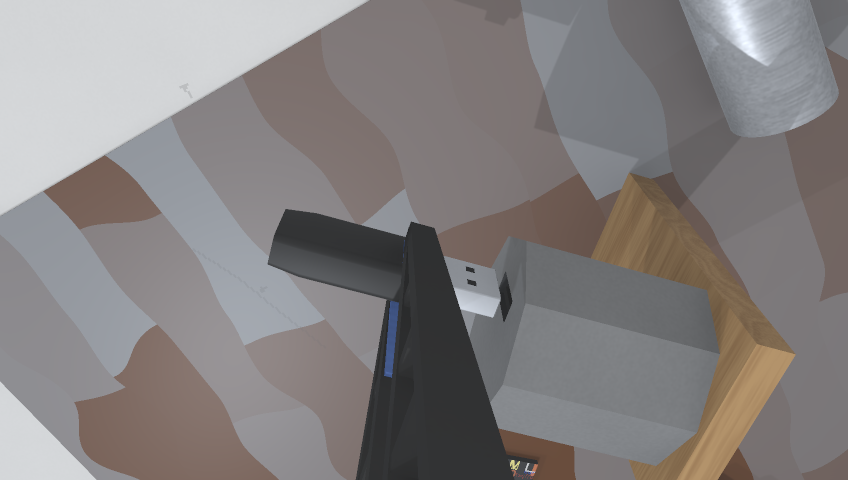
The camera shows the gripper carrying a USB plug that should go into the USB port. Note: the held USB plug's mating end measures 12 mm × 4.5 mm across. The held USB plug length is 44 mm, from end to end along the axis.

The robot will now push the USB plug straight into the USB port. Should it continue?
Yes. It's lined up and straight, so push it straight in.

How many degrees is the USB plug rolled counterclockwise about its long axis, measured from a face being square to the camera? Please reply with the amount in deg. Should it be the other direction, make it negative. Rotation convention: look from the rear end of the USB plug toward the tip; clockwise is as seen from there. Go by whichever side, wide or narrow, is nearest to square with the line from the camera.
-27

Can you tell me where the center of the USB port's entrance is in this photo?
(504, 296)

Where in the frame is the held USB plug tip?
(495, 293)

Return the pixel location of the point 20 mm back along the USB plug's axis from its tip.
(396, 267)

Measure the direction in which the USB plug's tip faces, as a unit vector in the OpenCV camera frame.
[0.96, 0.26, 0.12]

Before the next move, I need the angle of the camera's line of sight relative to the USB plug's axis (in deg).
76

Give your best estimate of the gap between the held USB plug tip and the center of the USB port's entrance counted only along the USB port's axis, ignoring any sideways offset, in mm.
2.0

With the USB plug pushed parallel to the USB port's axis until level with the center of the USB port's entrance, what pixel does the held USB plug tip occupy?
(504, 295)

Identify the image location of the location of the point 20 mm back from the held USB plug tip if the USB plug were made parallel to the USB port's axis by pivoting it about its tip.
(396, 267)
